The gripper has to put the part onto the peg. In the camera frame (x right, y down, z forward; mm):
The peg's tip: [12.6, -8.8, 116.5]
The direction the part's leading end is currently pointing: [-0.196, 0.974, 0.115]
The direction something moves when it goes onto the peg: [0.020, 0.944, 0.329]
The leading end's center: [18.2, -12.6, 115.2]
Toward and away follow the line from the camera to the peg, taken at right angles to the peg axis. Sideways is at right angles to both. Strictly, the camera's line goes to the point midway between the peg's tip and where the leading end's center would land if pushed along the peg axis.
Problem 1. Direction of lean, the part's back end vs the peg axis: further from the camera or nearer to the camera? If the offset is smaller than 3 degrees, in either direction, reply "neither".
further

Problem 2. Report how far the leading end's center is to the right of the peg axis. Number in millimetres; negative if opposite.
5.6

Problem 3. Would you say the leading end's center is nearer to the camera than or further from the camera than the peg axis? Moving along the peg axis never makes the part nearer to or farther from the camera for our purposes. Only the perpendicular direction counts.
further

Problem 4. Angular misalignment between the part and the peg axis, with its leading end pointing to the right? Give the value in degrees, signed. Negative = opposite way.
-11
